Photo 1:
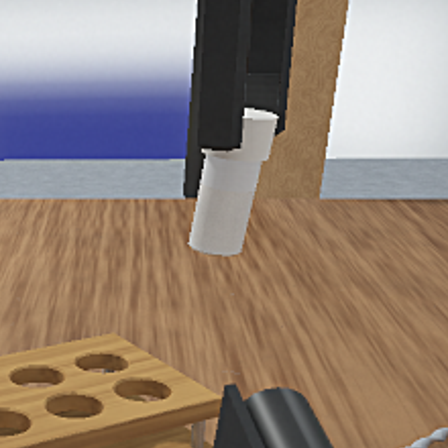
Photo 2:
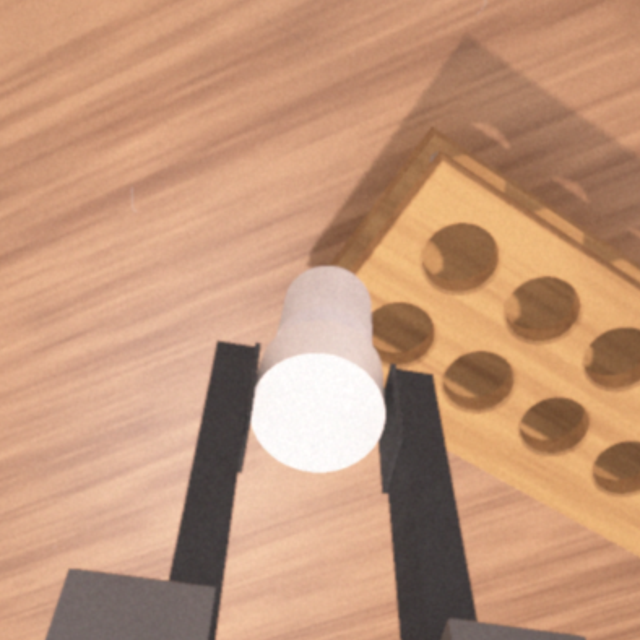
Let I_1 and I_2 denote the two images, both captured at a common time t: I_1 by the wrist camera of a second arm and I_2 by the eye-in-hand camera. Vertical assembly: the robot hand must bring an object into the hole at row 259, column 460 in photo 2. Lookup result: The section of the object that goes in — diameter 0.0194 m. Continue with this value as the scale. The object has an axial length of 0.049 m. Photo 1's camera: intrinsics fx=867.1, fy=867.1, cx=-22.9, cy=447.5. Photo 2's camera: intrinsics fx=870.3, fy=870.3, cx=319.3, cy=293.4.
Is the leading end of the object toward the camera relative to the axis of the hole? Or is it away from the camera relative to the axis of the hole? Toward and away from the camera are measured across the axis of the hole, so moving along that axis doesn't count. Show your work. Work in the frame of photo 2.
Photo 2: tip at (327, 304), hole at (460, 259)
Photo 1: tip at (214, 249), hole at (143, 388)
Let g be the gap along the axis, d the offset away from photo 2's camera, and s the offset to the right in photo 2
s ≈ -33.9 mm
In photo 2 it looks 1.7 mm out along the axis: 0.46 g + 0.88 d + 0.14 s = 1.7
In photo 1 it looks 53.2 mm out along the axis: 0.91 g + 0.09 d - 0.41 s = 53.2
Solving: g = 44.8 mm, d = -16.1 mm
=> toward
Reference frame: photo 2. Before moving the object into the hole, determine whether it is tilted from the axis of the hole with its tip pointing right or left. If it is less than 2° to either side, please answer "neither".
neither
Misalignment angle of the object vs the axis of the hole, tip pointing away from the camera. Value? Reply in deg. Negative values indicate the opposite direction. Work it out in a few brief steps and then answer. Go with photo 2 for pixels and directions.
If it were straight, the object would be seen about 29° from end-on
It's seen about 23° from end-on
Its tail end leans 29 - 23 = 6° toward the camera, so its tip points away from the camera
=> 6
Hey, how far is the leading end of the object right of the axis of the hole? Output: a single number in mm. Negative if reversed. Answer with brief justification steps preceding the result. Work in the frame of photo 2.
Tip at (327, 304), hole at (460, 259)
Gap along the axis ≈ 45.0 mm
Pushed straight in, it lands at (329, 224)
Its miss has a component of 125.2 px left
Scale that way ≈ 3.69 px/mm
Offset = 125.2 / 3.69 = 33.9 mm
=> -33.9
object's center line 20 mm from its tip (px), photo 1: (225, 195)
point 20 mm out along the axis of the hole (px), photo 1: (146, 338)
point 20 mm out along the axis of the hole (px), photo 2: (470, 293)
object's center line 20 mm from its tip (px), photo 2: (324, 343)
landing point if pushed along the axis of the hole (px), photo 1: (203, 360)
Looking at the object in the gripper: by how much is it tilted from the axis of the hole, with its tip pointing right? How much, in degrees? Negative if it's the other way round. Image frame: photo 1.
-6
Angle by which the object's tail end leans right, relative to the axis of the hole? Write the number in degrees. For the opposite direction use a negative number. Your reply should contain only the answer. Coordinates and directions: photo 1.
6
